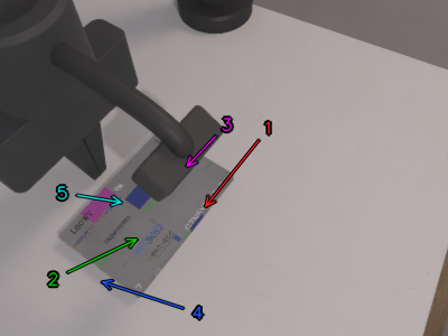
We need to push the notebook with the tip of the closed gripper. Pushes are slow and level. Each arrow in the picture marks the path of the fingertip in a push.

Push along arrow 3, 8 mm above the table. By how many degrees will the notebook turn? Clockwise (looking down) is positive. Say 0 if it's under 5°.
0
